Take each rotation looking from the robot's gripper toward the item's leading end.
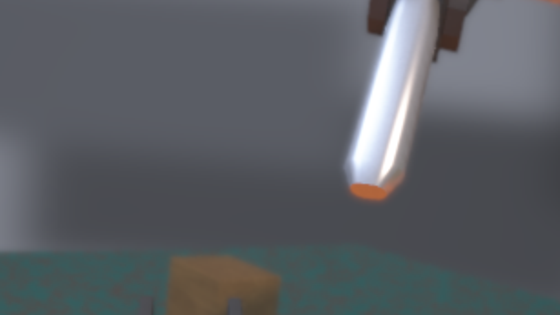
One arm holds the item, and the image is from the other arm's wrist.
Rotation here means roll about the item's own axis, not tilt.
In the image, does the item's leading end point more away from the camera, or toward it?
toward

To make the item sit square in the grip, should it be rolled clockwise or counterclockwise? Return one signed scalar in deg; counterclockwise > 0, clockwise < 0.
13

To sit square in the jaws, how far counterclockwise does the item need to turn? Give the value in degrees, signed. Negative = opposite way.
13
